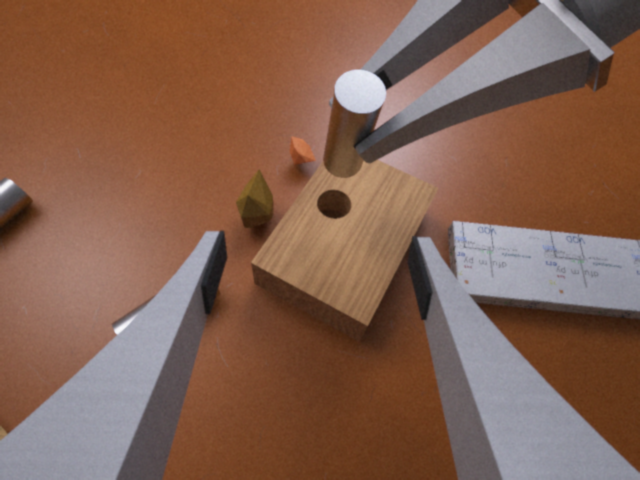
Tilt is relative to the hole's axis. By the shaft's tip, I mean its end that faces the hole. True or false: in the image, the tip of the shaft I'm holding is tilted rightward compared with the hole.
False

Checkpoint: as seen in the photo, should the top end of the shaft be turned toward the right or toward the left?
left

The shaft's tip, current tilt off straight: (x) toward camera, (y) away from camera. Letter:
y

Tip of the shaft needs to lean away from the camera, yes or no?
No

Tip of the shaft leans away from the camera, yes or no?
Yes
